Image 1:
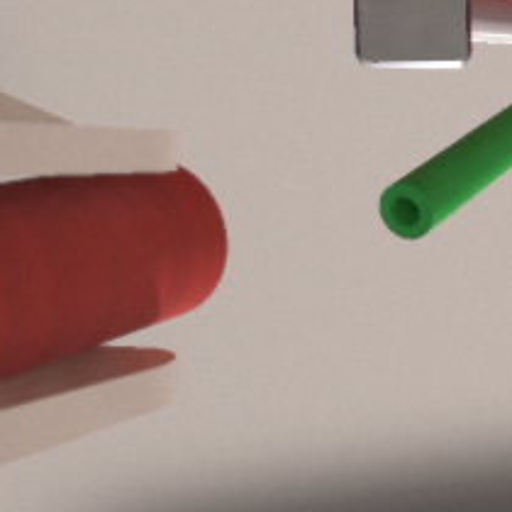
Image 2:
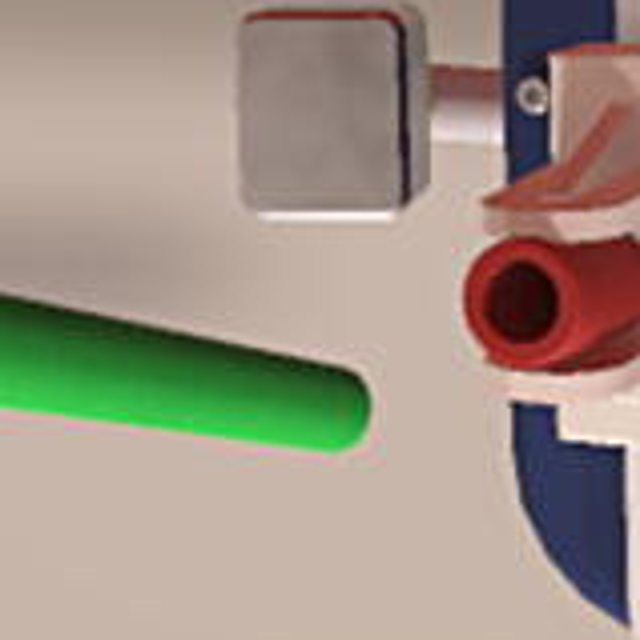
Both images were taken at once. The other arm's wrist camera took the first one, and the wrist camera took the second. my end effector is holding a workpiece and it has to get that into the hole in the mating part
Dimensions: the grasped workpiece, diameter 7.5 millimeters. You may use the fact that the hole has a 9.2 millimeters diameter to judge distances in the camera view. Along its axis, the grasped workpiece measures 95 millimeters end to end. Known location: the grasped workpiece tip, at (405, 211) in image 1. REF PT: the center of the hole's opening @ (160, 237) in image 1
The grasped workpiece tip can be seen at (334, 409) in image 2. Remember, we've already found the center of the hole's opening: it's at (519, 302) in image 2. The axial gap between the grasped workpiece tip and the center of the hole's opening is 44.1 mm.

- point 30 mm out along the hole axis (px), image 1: (344, 189)
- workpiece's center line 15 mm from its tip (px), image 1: (463, 169)
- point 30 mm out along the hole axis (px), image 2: (401, 334)
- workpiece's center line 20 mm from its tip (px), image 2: (205, 386)
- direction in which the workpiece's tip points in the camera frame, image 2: [0.48, 0.26, 0.84]
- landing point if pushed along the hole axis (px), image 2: (521, 347)
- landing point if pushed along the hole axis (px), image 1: (162, 292)
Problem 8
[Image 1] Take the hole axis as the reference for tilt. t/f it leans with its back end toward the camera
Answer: true
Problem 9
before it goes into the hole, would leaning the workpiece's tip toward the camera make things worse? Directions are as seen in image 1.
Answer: no
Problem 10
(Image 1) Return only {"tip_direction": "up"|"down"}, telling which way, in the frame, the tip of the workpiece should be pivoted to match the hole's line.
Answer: {"tip_direction": "up"}
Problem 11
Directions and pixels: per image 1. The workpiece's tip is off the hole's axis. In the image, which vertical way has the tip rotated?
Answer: Down
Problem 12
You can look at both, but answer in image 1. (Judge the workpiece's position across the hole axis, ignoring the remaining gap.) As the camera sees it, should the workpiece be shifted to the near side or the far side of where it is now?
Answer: the near side
